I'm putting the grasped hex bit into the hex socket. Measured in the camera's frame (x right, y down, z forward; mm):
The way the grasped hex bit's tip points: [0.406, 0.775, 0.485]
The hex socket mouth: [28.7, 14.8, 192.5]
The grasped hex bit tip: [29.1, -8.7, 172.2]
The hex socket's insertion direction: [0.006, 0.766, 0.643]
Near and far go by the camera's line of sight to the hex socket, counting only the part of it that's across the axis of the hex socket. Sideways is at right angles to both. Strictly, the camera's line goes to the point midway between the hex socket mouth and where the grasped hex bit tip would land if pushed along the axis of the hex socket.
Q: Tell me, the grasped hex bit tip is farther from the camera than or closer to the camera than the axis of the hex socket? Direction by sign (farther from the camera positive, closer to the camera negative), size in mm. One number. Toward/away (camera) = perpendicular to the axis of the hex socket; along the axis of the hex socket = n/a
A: -0.3

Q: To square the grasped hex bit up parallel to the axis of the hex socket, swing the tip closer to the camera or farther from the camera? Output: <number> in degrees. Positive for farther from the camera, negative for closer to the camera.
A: 3

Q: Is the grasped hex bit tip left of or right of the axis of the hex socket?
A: Right

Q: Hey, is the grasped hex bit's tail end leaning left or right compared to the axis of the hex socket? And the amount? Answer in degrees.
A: 25 degrees left
